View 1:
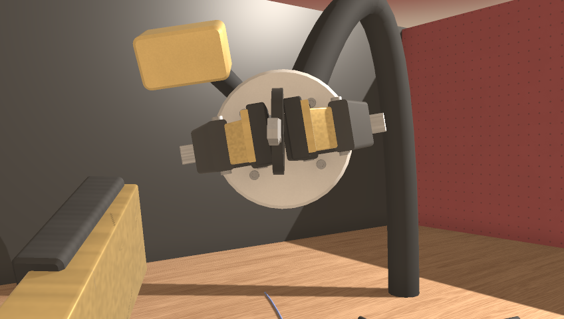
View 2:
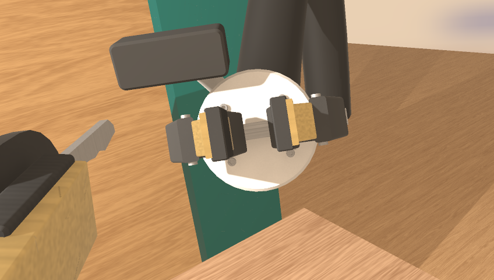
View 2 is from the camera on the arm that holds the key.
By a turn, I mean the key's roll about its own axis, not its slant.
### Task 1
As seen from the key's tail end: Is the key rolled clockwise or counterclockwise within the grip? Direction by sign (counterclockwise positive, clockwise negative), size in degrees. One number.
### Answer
9
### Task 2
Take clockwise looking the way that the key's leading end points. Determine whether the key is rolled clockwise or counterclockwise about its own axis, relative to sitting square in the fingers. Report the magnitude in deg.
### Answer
Counterclockwise, 9°
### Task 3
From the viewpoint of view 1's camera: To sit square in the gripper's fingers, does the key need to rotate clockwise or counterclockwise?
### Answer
Counterclockwise
